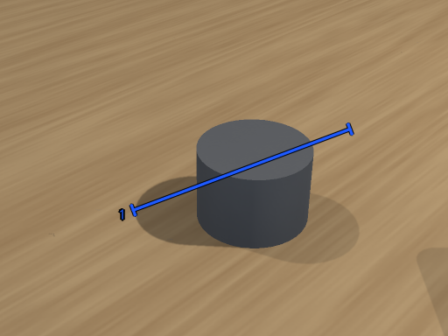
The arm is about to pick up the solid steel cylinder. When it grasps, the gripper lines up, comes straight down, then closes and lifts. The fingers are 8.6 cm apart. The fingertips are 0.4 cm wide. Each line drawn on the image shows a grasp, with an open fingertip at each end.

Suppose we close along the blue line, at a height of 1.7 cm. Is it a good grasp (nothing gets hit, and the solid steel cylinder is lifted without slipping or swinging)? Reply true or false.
true
